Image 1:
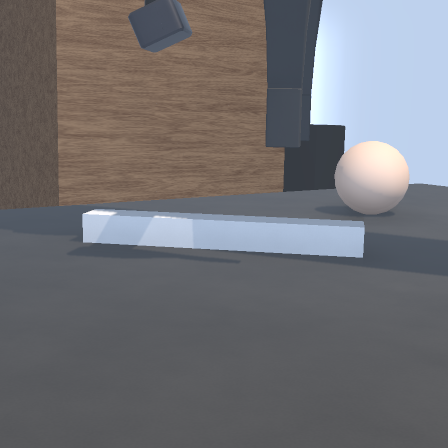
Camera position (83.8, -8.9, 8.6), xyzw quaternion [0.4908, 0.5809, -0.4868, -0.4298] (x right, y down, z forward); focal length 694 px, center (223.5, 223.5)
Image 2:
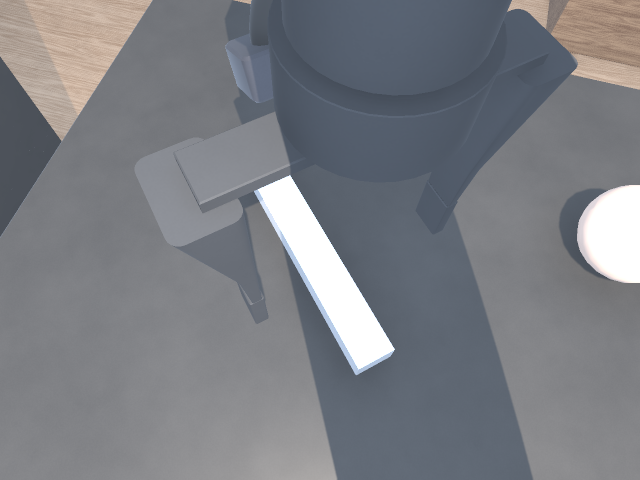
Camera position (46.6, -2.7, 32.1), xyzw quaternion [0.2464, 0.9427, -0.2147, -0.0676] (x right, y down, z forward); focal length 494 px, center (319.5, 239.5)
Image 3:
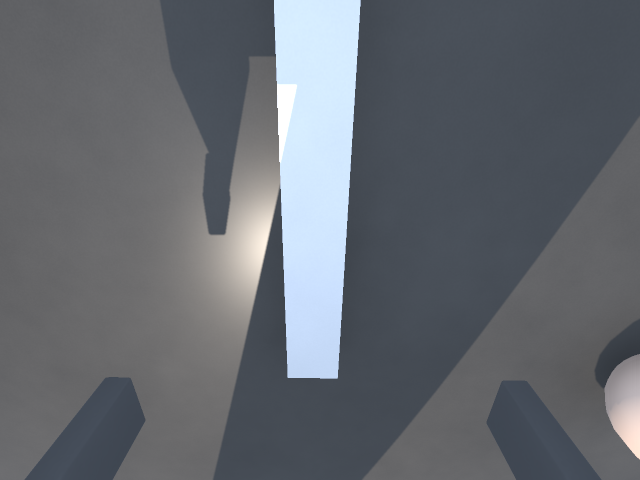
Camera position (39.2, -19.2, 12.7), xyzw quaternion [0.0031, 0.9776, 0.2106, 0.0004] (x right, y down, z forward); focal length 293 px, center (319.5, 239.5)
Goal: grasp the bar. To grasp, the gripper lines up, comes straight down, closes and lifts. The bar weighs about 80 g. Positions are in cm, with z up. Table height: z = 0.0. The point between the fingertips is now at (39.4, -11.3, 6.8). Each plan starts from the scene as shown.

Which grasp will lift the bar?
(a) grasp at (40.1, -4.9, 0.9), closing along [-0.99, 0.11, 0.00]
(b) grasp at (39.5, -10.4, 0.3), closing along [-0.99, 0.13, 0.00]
(b)

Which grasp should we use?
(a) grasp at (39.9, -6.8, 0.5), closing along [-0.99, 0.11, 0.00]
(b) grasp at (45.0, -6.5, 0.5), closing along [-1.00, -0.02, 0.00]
(a)

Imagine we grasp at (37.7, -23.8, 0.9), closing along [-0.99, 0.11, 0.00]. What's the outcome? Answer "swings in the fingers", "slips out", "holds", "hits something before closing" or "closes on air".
holds

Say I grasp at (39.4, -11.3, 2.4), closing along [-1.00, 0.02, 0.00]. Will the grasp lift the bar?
No.

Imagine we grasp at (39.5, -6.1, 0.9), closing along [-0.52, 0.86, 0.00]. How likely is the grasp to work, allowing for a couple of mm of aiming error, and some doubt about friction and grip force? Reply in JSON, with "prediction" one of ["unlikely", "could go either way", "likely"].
{"prediction": "unlikely"}

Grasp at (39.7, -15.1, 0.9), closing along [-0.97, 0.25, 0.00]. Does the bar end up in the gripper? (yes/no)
yes

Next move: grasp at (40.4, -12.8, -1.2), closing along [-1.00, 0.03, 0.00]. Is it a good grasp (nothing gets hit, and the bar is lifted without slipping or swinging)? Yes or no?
No

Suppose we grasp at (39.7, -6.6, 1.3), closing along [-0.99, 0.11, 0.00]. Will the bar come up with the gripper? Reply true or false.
true

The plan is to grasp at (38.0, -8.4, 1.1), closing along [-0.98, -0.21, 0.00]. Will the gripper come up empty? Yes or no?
No
